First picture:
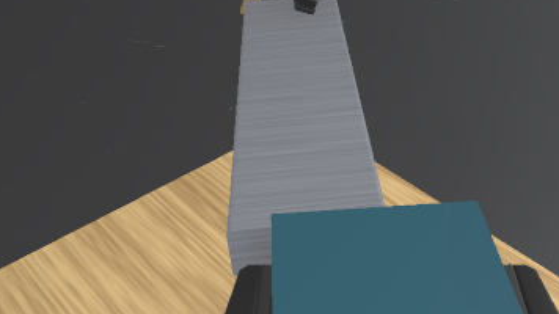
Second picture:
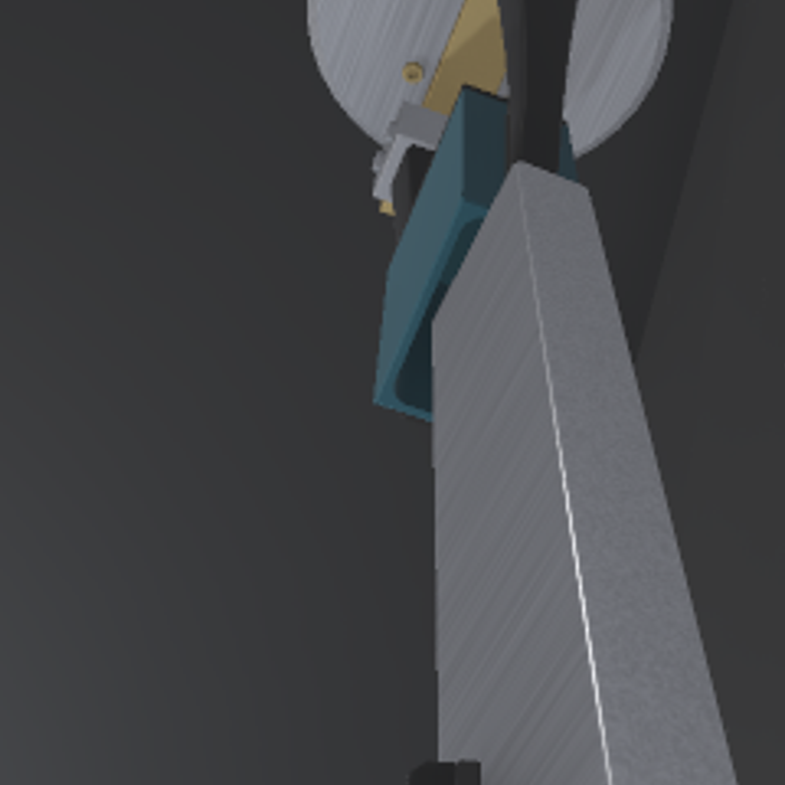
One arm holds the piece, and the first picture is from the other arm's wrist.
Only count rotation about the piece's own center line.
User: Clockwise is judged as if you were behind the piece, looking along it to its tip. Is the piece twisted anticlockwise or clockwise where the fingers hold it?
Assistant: clockwise
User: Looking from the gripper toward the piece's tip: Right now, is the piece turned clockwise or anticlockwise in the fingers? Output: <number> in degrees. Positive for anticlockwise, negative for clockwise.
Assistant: -23
